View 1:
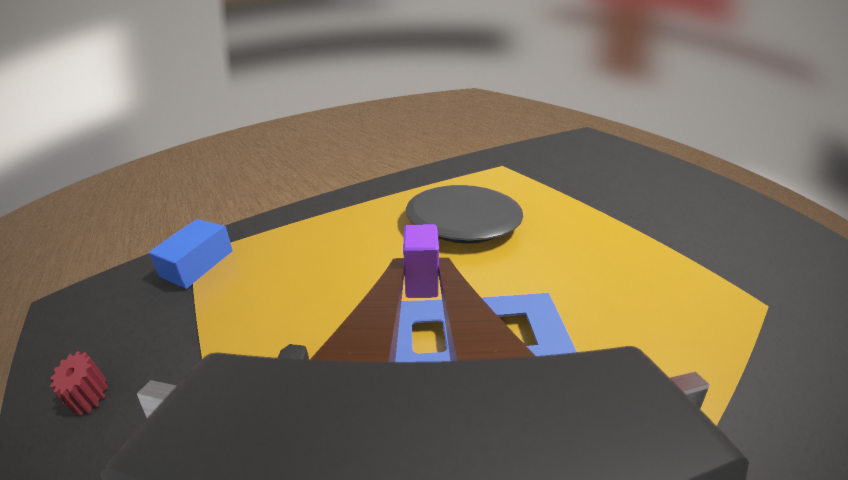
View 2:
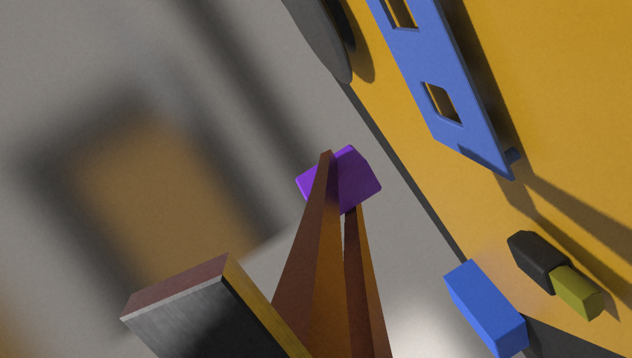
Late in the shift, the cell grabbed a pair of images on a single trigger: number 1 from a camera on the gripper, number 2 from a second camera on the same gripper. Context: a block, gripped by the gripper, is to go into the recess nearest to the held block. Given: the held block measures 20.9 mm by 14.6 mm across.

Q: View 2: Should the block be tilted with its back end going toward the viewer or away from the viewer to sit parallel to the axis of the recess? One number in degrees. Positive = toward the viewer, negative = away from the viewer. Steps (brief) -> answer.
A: If it were straight, the block would be seen about 83° from end-on
It's seen about 84° from end-on
Its back end leans 84 - 83 = 1° away from the viewer, so its leading end points toward the viewer
Final answer: 1
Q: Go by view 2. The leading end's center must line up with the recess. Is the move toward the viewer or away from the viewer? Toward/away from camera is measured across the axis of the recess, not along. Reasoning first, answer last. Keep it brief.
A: View 2: leading end at (366, 165), recess at (440, 104)
View 1: leading end at (421, 284), recess at (428, 335)
Let g be the gap along the axis, d the offset away from view 2's camera, and s the offset downward in view 2
s ≈ 4.1 mm
In view 2 it looks 35.2 mm out along the axis: 0.96 g + 0.3 d = 35.2
In view 1 it looks -3.1 mm across the axis (right is positive): -0.46 d - 0.89 s = -3.1
Solving: g = 37.0 mm, d = -1.2 mm
Final answer: away
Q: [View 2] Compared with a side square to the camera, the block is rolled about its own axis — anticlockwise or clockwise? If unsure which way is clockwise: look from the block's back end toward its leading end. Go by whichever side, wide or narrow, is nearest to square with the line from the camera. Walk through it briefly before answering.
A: Across its leading end, its midline runs from (358, 152) to (373, 178)
Square to the camera, that would run from (357, 151) to (375, 179)
So it's rolled about 27° clockwise
Final answer: clockwise
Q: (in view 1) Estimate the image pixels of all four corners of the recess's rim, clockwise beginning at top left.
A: (411, 320), (442, 319), (446, 351), (412, 352)
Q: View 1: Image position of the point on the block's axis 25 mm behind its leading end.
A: (420, 237)
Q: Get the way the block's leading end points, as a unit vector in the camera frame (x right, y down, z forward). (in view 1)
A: [0.01, 0.86, 0.51]
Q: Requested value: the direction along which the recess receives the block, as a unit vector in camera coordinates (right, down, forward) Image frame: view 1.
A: [0.01, 0.85, 0.52]
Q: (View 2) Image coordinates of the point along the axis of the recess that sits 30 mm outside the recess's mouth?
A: (375, 146)
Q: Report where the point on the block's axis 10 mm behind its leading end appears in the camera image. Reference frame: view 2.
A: (344, 179)
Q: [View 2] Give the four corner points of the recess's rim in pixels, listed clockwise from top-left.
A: (418, 81), (446, 90), (464, 130), (436, 117)
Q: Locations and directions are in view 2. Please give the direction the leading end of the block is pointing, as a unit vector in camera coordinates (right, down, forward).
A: [0.85, -0.53, 0.00]
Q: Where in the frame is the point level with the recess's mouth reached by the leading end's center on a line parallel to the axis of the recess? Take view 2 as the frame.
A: (447, 113)
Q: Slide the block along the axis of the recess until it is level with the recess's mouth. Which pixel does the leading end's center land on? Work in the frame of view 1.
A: (422, 339)
